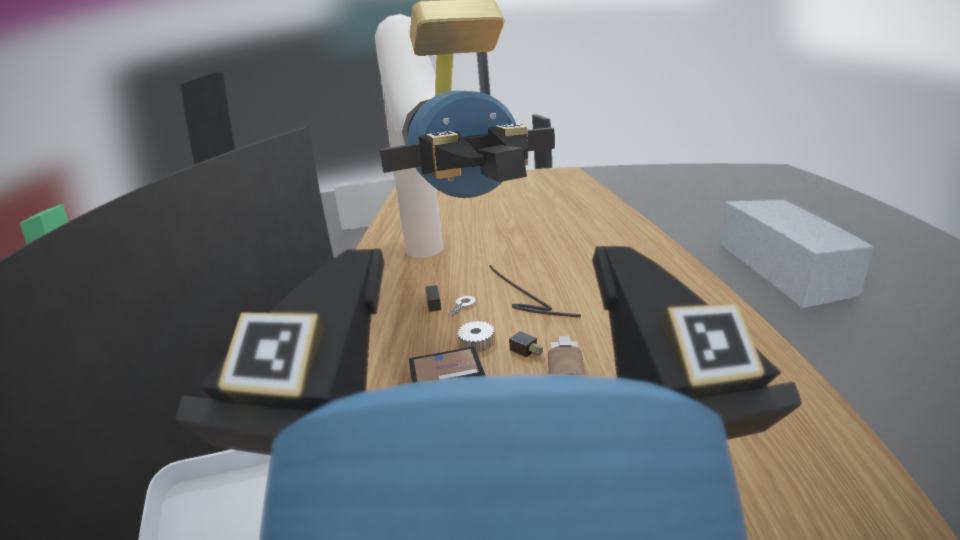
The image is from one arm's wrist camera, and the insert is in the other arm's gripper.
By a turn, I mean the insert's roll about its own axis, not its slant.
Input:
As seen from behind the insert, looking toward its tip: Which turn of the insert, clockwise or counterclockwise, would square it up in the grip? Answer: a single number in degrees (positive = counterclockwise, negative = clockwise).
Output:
4
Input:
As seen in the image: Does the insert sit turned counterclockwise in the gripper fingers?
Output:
Yes
